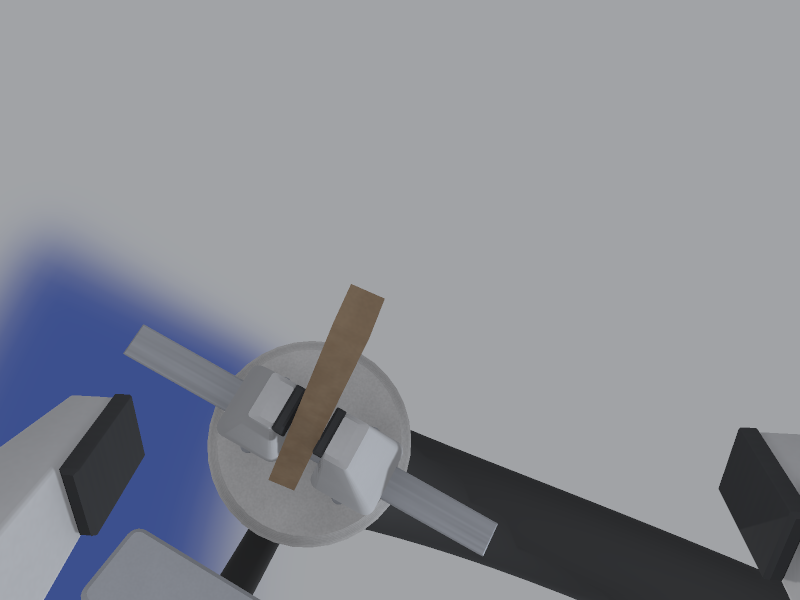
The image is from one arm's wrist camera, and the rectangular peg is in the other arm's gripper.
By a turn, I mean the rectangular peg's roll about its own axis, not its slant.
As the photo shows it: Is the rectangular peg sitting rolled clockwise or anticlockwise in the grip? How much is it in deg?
anticlockwise, 7 degrees
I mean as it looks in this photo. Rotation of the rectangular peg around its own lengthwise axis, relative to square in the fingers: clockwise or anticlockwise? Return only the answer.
anticlockwise
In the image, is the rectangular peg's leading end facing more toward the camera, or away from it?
toward
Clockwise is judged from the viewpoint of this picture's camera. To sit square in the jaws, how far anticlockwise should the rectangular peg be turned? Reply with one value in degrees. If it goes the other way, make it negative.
-7
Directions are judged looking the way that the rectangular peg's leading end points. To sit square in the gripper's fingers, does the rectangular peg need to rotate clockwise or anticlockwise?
anticlockwise
